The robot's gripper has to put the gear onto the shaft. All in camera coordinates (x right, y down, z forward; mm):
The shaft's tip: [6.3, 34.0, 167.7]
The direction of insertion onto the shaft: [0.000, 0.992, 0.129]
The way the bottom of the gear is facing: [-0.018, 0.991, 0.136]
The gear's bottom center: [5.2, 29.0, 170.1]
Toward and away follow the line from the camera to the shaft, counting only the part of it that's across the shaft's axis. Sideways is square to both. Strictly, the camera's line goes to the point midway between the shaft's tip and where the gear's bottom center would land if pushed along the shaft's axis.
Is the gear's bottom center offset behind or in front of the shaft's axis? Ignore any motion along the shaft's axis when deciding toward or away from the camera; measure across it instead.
Behind
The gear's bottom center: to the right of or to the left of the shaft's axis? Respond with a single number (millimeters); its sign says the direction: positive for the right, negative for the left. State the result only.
-1.2
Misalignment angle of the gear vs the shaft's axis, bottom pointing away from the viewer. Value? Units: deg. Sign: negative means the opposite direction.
0
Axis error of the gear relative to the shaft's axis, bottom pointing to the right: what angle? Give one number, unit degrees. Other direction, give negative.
-1
